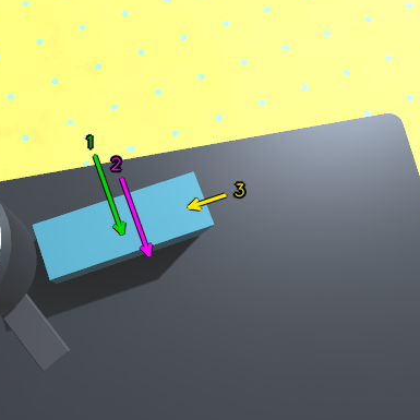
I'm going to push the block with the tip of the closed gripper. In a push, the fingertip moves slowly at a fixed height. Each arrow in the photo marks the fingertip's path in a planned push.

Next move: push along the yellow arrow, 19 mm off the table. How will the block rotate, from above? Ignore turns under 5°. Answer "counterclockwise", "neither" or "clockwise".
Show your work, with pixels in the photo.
The push goes from (224, 195) to (189, 207).
In the photo, it goes mostly left.
The center of mass is at (122, 230).
The push's line passes through the center of mass.
Pushing left, through the center of mass, slides it with almost no turn.
Answer: neither
